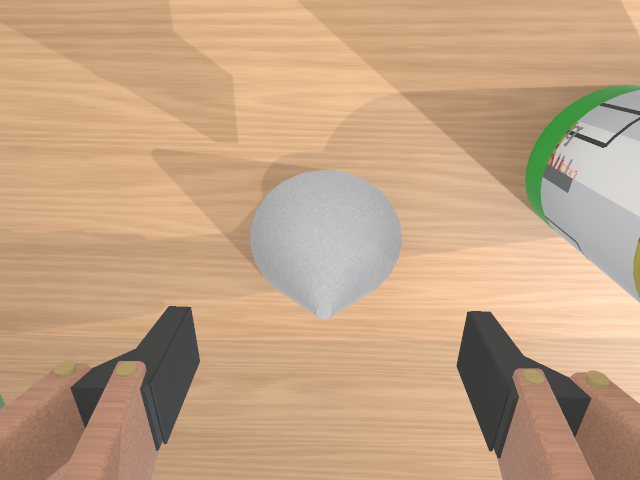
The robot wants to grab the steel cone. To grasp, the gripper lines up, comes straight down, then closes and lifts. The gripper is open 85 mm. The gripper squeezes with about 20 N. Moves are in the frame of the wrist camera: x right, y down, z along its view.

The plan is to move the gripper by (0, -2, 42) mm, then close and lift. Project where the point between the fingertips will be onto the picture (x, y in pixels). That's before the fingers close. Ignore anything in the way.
(325, 309)

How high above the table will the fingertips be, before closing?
34 mm

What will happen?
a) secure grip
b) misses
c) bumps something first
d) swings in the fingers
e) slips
e
